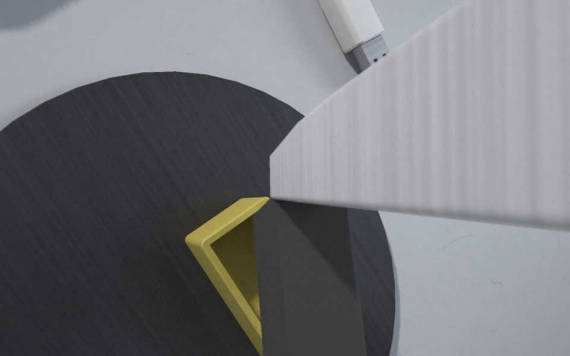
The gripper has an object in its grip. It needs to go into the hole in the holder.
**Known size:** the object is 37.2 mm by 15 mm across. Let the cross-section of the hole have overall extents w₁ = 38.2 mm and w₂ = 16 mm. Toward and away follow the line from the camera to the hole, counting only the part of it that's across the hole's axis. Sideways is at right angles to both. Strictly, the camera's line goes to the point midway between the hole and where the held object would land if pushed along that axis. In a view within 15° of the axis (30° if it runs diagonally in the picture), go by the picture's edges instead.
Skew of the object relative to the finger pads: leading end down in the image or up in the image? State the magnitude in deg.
Down, 12°

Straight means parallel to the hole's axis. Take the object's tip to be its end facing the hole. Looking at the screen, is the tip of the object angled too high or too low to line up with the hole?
Too low

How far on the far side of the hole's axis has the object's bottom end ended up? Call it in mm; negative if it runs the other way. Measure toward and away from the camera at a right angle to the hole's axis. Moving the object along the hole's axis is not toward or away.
-0.3

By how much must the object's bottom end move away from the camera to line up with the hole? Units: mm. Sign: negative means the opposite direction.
+0.3

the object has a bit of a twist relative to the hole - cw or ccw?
cw

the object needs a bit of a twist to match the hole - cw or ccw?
ccw

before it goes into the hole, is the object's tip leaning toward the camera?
no

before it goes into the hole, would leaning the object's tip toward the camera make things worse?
no
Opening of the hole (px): (282, 292)
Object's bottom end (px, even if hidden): (292, 298)
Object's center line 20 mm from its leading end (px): (315, 300)
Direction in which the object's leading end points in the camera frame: [-0.19, 0.21, 0.96]
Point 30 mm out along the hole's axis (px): (344, 317)
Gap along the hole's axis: 7.0 mm
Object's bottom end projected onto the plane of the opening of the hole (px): (280, 293)
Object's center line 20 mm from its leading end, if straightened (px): (335, 316)
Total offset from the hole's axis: 0.5 mm
